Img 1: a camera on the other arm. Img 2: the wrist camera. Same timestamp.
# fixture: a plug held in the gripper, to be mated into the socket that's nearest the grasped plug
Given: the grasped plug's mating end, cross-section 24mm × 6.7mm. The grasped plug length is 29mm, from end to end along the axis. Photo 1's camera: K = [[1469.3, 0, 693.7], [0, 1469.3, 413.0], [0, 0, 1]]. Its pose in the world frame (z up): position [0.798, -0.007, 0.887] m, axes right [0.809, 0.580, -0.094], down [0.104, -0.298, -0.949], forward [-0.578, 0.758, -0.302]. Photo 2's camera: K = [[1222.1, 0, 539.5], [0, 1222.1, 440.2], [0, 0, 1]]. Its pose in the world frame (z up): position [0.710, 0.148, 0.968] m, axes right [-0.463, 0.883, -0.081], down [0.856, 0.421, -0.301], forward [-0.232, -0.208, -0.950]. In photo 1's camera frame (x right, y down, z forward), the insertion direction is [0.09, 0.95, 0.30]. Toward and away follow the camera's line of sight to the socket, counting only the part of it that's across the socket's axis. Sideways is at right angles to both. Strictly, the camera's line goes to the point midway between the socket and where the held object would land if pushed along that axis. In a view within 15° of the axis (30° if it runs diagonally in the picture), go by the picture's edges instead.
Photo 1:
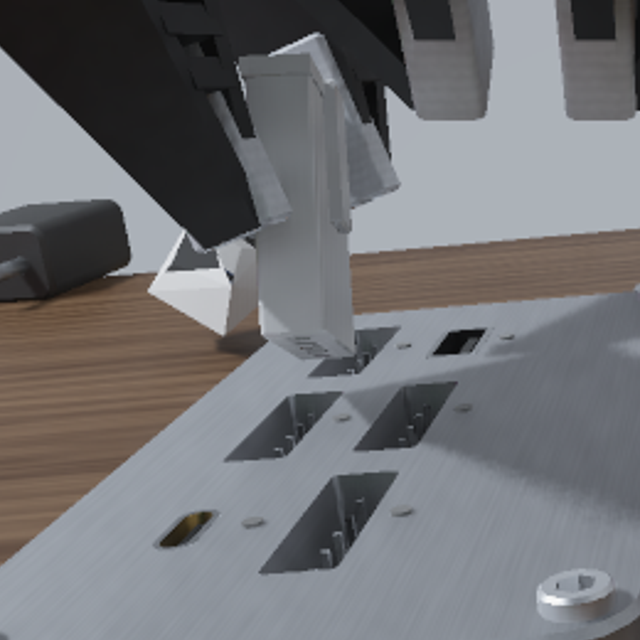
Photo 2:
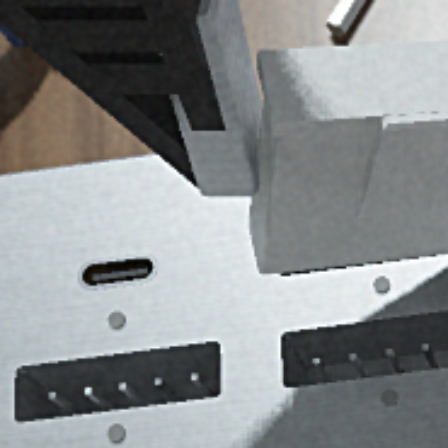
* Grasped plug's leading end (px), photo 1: [311, 347]
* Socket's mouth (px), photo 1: [287, 424]
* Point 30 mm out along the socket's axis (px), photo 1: [237, 158]
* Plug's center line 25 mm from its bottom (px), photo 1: [297, 125]
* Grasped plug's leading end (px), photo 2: [363, 236]
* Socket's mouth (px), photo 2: [378, 236]
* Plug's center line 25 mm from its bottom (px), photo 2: [403, 104]
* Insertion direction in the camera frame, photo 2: [0.08, 0.30, 0.95]
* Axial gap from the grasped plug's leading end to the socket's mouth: 8.6 mm
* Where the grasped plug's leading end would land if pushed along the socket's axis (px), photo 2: [379, 271]
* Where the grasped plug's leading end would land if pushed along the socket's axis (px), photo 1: [325, 421]
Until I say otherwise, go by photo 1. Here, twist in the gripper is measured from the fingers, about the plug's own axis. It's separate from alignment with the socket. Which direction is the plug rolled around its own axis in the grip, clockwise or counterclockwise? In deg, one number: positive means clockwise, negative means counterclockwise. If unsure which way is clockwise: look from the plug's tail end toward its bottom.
-16
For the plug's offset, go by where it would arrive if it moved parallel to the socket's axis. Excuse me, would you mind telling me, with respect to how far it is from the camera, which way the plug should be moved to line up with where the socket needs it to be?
Farther from the camera
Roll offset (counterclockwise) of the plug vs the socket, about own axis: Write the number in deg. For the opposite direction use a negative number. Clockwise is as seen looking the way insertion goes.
+9
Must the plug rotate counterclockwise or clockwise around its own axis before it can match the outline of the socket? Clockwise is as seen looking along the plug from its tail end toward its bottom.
Clockwise
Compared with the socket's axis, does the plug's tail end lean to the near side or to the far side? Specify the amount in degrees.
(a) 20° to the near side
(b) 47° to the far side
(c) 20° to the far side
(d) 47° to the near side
c
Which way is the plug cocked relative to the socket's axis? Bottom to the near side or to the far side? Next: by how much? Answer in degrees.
Near side, 20°
